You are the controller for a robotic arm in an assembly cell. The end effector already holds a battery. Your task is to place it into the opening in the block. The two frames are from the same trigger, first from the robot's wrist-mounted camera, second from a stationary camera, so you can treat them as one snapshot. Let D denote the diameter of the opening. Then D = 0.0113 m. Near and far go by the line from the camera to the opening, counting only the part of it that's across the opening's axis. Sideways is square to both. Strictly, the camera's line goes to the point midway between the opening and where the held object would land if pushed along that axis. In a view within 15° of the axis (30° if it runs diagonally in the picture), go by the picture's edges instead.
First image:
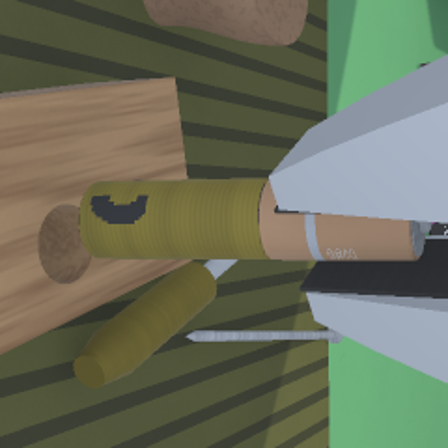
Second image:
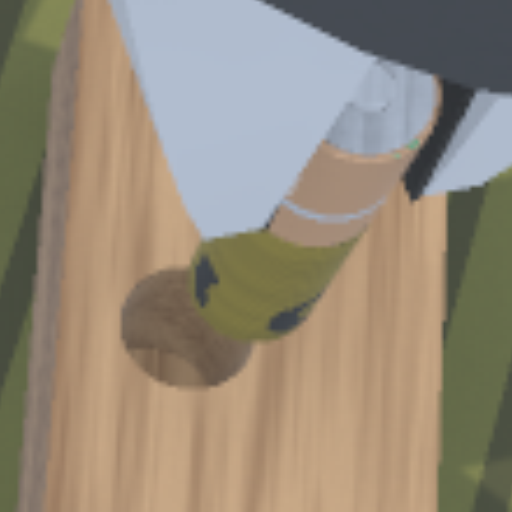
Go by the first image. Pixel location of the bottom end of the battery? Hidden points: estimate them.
(98, 220)

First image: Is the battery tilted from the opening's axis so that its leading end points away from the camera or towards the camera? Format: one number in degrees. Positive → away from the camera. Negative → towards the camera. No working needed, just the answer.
-8

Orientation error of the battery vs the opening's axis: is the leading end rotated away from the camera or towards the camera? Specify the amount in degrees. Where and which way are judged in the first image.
8° towards

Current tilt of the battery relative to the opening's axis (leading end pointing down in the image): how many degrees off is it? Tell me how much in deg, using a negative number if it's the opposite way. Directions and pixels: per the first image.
+1

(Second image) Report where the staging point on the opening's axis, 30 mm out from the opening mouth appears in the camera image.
(264, 164)

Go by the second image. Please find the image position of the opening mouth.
(187, 327)

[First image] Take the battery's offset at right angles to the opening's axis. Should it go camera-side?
No.

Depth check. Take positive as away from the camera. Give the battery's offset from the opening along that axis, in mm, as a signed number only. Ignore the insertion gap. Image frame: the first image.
-2.2

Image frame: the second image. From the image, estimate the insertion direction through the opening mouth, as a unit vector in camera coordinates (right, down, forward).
[0.02, 0.38, 0.93]

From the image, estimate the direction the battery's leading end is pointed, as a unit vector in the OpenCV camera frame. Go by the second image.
[0.06, 0.26, 0.96]

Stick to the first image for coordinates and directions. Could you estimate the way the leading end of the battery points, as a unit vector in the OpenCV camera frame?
[-0.97, 0.00, 0.24]

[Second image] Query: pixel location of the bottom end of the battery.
(251, 283)

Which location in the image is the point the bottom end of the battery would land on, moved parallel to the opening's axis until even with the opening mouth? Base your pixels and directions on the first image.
(56, 219)

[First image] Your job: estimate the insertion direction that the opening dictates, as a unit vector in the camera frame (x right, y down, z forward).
[-0.93, -0.01, 0.37]

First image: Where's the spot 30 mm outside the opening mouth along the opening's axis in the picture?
(255, 247)

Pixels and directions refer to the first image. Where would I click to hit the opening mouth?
(66, 243)

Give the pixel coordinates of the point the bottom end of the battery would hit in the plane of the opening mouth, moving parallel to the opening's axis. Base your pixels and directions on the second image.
(233, 319)

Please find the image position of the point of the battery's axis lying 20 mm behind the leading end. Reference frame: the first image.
(236, 219)
